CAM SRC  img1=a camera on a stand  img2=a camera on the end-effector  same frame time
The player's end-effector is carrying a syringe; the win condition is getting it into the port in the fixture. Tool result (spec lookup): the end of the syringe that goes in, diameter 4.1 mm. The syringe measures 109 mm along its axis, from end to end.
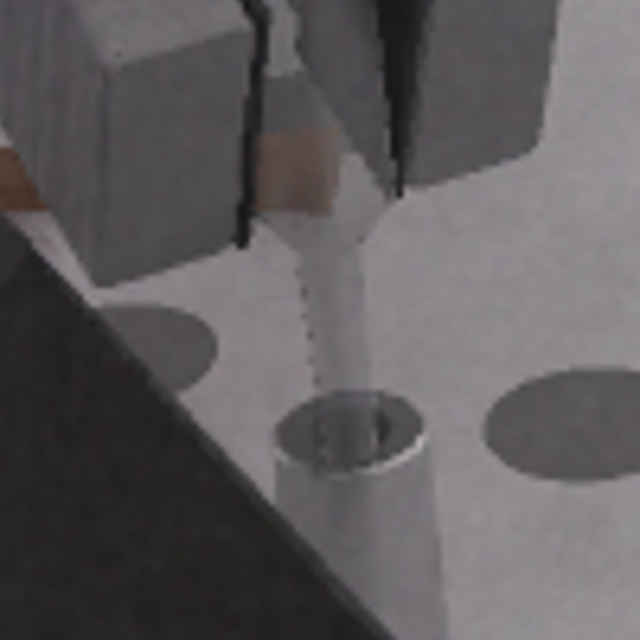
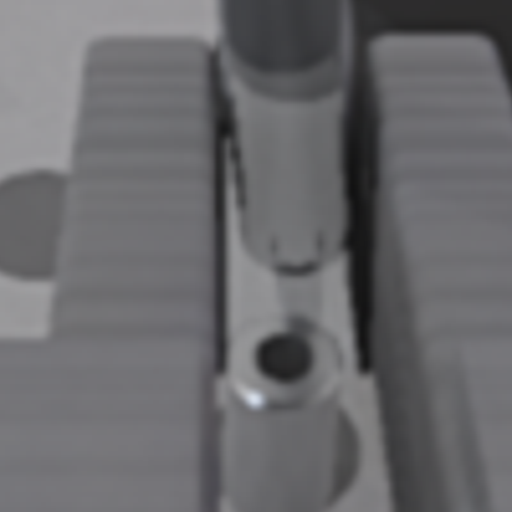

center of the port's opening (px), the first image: (349, 429)
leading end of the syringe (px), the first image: (351, 456)
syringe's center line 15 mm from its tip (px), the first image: (326, 234)
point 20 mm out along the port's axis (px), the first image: (321, 157)
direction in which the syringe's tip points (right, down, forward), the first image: [0.10, 0.95, 0.30]
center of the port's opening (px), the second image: (283, 357)
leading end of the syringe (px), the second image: (300, 319)
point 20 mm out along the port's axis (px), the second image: (290, 210)
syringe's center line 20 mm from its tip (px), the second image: (294, 208)
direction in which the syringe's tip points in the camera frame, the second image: [0.07, 0.58, 0.82]
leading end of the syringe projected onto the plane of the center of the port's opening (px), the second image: (300, 322)
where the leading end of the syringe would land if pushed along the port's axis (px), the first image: (352, 463)
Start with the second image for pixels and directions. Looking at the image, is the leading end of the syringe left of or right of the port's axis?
right
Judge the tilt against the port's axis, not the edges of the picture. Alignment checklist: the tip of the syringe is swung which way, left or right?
right
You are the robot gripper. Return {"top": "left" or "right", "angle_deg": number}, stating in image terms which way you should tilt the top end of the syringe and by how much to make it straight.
{"top": "right", "angle_deg": 3.0}
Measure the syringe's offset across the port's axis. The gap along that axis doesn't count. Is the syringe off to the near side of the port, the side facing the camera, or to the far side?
far
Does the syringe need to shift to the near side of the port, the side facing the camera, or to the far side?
near
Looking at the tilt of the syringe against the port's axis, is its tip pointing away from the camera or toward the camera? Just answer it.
away
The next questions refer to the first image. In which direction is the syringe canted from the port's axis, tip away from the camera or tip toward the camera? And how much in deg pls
toward, 11.0°
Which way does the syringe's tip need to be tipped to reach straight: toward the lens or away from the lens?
Away from the lens, by 11.0°.
